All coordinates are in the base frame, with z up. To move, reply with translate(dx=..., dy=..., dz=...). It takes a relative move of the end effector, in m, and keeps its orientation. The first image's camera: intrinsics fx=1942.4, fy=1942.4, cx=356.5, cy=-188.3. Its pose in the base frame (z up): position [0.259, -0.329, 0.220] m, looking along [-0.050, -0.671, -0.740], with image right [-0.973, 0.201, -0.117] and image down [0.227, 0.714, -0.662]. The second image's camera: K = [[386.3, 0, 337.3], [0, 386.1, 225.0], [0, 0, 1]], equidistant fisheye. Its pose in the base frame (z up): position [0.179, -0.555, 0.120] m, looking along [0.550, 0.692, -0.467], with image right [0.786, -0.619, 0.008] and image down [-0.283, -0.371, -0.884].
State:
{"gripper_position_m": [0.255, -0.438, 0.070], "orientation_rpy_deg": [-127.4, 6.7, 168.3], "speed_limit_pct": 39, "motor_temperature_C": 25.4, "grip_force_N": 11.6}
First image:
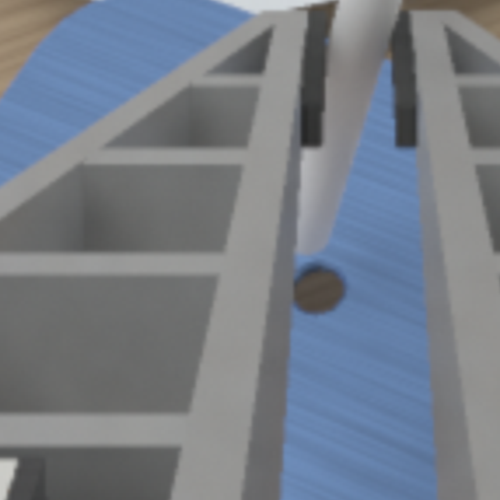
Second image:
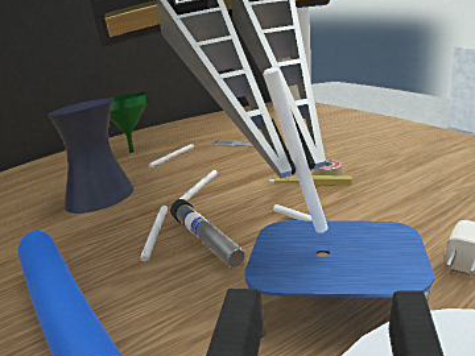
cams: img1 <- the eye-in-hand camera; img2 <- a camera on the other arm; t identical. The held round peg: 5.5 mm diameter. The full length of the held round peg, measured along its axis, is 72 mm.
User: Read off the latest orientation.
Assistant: [-127.4, 6.7, 168.3]

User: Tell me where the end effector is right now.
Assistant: [0.255, -0.438, 0.070]

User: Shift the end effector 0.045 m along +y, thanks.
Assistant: translate(dx=0.000, dy=0.045, dz=0.000)
